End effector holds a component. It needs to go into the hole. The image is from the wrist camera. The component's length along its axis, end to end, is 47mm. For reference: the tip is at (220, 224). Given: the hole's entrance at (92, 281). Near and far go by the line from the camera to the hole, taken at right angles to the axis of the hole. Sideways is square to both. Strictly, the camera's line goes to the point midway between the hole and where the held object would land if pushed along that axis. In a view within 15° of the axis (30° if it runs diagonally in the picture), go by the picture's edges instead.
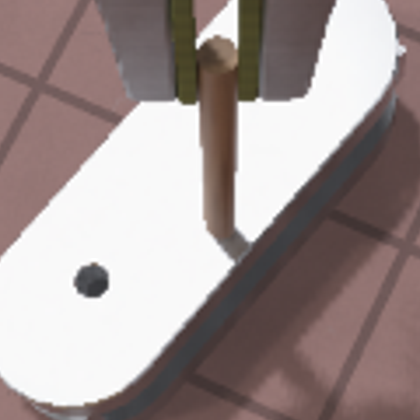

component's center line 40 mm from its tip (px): (217, 88)
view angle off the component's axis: 20°
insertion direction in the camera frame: [0.07, 0.23, 0.97]
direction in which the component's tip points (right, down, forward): [-0.01, 0.28, 0.96]
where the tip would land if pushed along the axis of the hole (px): (221, 227)
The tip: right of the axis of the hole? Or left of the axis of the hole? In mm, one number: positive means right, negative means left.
18.3
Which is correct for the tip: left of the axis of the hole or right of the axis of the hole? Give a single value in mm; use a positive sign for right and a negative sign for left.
18.3
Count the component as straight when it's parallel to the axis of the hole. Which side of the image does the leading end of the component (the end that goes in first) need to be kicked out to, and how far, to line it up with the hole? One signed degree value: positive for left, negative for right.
-6°
